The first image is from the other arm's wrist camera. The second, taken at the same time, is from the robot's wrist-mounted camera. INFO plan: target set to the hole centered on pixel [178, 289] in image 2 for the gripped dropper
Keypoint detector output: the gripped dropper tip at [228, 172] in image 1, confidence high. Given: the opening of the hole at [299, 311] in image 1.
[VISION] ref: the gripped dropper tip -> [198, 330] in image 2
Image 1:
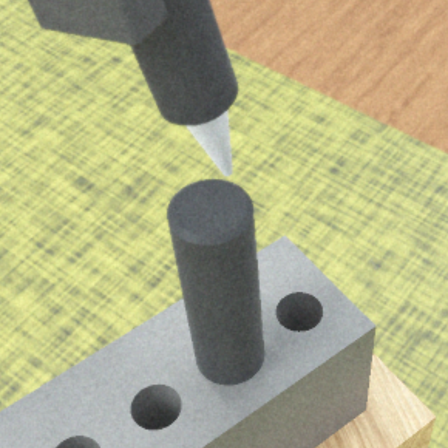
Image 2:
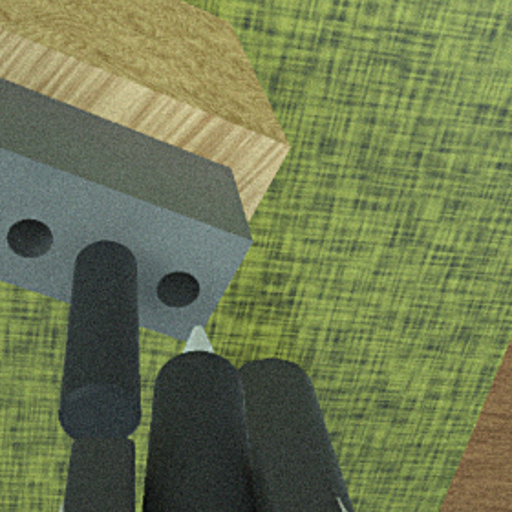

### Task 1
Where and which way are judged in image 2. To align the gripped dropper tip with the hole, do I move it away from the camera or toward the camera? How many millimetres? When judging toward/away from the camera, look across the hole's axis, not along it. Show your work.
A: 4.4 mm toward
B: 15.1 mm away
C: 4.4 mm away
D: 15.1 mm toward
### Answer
Image 2: leading end at [198, 330], hole at [178, 289]
Image 1: leading end at [228, 172], hole at [299, 311]
Let g be the gap along the axis, d the offset away from image 2's camera, and s the offset to the right in image 2
s ≈ 3.1 mm
In image 2 it looks 7.6 mm out along the axis: 0.58 g + 0.81 d - 0.01 s = 7.6
In image 1 it looks 26.1 mm out along the axis: 0.56 g - 0.3 d + 0.77 s = 26.1
Solving: g = 34.3 mm, d = -15.1 mm
=> B
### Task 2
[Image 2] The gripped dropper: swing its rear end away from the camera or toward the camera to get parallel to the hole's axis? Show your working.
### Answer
If it were straight, the gripped dropper would be seen about 39° from end-on
It's seen about 29° from end-on
Its rear end leans 39 - 29 = 10° toward the camera, so its leading end points away from the camera
=> away
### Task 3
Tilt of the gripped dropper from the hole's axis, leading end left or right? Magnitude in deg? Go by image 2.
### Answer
right, 4 degrees
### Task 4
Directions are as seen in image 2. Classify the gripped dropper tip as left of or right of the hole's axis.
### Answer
right
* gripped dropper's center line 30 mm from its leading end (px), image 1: [178, 46]
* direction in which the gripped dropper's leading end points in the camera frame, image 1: [0.20, 0.59, 0.78]
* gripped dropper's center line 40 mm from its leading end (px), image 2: [198, 480]
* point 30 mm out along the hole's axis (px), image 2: [188, 379]
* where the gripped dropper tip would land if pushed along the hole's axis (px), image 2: [184, 232]
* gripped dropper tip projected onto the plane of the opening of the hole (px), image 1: [239, 280]
